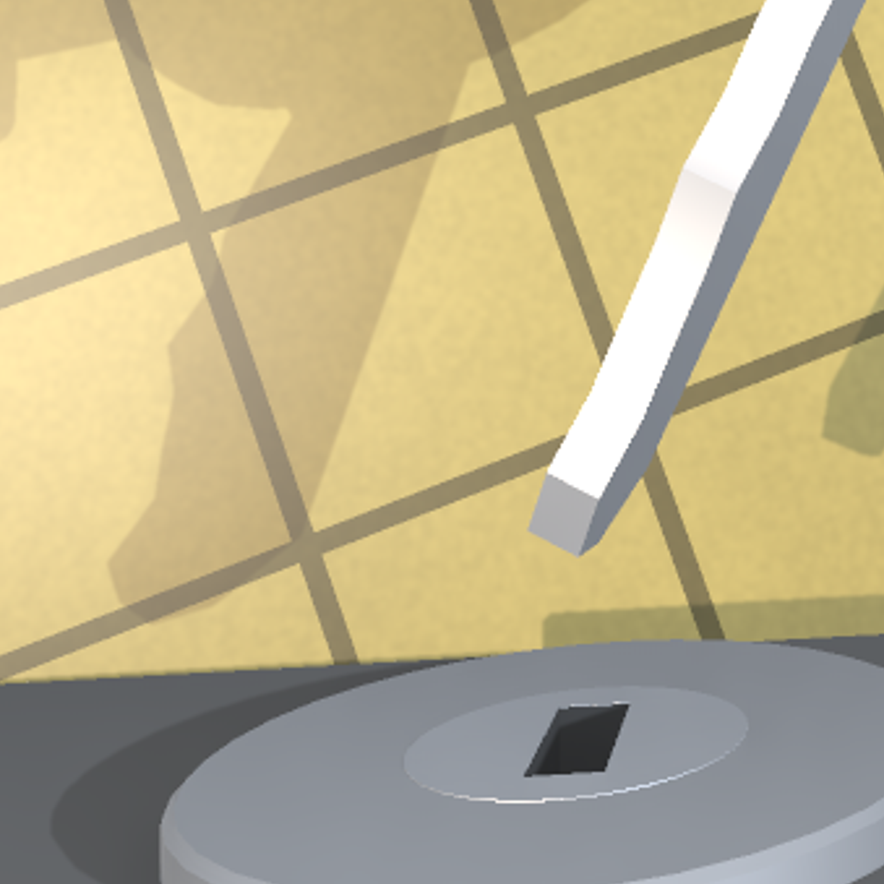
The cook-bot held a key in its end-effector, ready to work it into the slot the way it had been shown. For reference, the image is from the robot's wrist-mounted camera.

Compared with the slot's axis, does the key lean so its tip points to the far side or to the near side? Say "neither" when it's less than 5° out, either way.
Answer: far side
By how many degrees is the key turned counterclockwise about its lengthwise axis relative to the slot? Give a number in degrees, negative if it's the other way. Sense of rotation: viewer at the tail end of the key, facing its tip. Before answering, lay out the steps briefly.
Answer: Across its tip, its midline runs from [538, 523] to [588, 550]
Matched to the slot, that would run from [536, 525] to [590, 548]
So it's rolled about 11° clockwise
Answer: -11
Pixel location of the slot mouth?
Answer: [580, 738]
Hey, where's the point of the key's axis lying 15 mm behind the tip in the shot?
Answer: [711, 220]
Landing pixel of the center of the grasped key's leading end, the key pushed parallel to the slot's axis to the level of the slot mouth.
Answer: [564, 737]
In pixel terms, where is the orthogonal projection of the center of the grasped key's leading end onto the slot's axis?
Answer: [579, 537]
